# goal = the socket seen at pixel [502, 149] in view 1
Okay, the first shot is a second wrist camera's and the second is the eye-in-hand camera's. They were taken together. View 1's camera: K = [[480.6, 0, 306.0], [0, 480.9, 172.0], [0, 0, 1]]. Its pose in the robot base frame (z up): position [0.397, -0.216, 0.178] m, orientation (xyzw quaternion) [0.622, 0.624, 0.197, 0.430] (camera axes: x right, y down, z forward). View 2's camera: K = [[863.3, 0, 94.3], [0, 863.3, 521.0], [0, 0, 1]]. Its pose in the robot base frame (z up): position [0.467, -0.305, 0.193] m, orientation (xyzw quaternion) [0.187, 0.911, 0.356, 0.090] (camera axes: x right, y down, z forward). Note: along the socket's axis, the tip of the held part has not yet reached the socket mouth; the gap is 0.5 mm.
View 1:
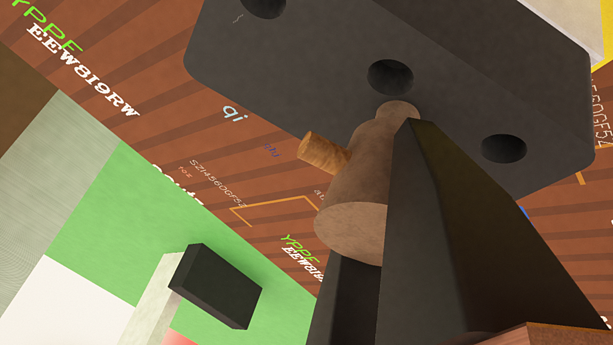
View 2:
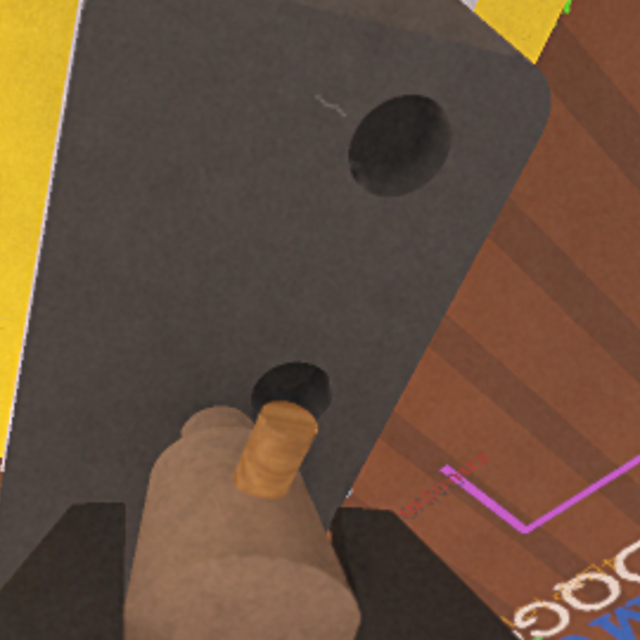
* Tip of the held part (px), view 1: (398, 114)
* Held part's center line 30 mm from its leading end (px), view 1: (379, 220)
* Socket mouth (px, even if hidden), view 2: (218, 564)
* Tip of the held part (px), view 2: (217, 434)
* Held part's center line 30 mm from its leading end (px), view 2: (235, 604)
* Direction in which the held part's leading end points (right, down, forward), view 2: [0.03, -0.73, 0.69]
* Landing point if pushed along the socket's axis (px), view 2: (217, 432)
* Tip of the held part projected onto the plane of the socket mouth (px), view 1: (398, 113)
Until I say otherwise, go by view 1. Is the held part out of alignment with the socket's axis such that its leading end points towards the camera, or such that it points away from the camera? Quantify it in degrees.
Towards, 1°
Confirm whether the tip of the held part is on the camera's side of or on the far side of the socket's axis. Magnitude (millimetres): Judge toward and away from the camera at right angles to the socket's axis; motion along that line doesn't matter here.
Camera's side, 7.6 mm
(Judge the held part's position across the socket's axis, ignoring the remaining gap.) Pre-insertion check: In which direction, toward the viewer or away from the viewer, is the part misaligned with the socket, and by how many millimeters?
Toward the viewer, 7.6 mm
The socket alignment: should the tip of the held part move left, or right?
Right
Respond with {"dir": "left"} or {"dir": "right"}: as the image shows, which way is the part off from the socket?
{"dir": "left"}
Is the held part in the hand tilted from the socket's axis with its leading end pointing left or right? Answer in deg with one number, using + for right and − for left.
-3
